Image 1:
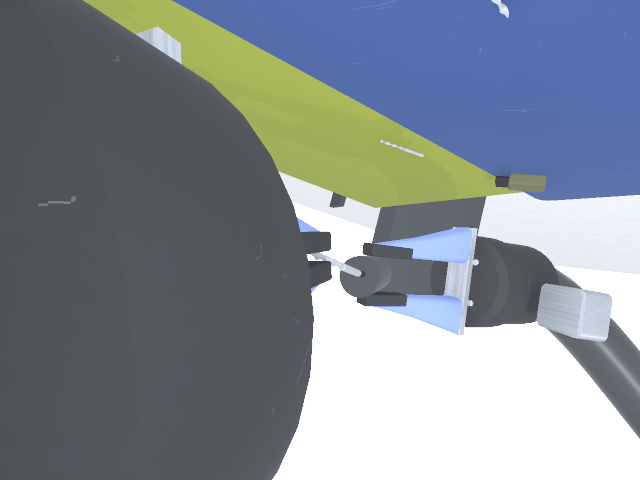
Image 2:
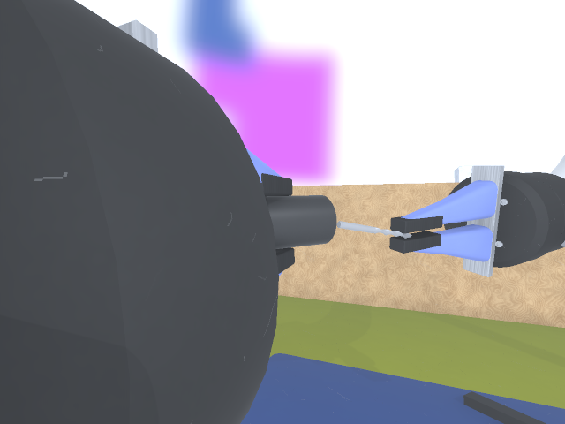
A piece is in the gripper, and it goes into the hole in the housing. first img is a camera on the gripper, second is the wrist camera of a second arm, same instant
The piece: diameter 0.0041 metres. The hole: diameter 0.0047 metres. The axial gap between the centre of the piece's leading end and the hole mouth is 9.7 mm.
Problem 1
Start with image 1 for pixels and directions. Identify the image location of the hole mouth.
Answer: (362, 274)
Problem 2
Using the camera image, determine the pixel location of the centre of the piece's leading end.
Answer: (358, 273)
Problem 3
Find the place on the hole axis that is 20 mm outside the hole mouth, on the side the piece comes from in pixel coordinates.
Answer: (353, 276)
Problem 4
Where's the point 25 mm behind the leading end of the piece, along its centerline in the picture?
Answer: (344, 267)
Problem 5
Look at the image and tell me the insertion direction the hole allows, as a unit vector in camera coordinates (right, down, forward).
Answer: [0.37, 0.03, 0.93]
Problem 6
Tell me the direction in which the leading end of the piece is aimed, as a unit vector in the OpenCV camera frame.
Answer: [0.41, 0.22, 0.88]
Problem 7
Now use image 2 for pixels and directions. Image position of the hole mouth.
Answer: (324, 223)
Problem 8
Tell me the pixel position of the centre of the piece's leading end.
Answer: (338, 224)
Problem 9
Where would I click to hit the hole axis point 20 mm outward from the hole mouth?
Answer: (353, 221)
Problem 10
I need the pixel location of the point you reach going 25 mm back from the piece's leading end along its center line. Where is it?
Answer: (369, 229)
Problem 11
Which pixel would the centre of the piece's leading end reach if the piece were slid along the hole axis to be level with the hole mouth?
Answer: (324, 225)
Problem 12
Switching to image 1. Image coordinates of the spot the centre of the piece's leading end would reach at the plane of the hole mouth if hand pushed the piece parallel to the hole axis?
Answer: (362, 272)
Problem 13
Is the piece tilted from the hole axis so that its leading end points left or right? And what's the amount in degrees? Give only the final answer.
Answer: 3 deg right
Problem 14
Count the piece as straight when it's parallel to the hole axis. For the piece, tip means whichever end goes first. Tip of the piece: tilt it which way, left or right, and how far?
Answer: 3° to the left
